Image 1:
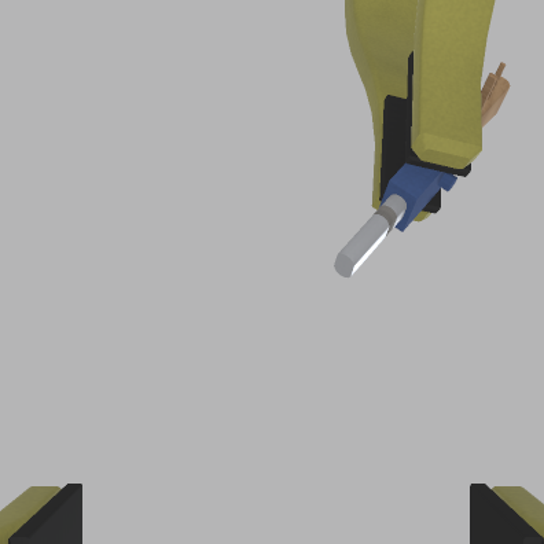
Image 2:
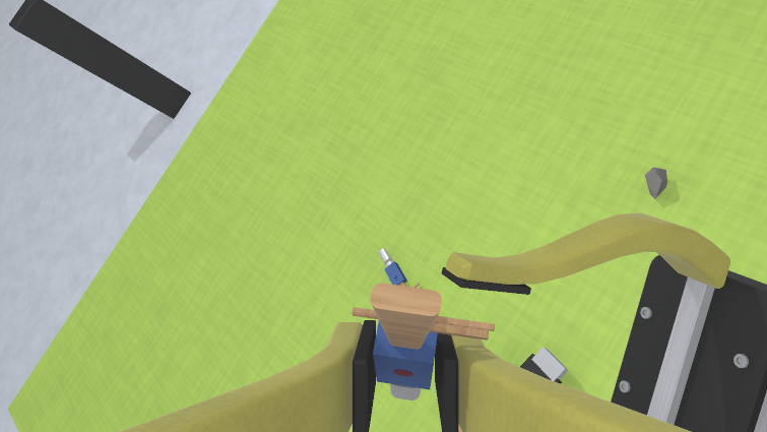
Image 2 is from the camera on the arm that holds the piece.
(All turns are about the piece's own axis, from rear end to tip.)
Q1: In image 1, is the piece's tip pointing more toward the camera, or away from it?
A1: toward
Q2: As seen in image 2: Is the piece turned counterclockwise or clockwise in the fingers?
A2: clockwise
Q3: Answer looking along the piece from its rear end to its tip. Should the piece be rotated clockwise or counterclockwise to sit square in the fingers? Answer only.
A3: counterclockwise
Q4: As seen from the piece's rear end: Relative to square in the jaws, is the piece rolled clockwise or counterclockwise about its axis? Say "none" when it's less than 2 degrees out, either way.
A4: clockwise
